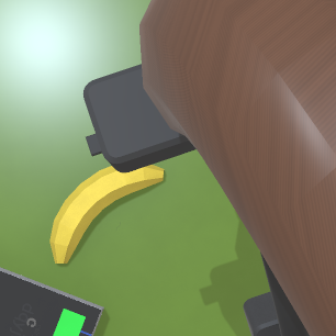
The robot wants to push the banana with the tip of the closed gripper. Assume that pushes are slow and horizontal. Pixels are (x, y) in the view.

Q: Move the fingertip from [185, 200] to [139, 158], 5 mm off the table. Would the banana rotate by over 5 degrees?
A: Yes
